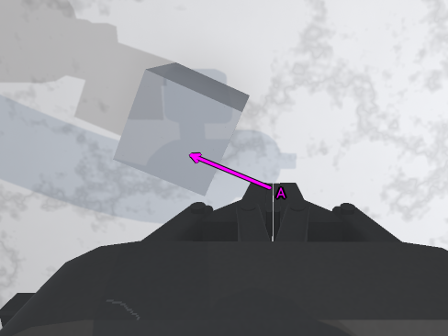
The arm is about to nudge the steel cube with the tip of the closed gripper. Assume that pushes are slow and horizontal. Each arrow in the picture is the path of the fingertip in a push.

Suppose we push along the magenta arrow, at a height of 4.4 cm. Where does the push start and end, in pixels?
From [269, 187] to [191, 155]

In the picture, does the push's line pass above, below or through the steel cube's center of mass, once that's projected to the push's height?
Below it

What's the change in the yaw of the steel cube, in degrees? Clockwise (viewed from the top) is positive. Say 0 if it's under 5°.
33
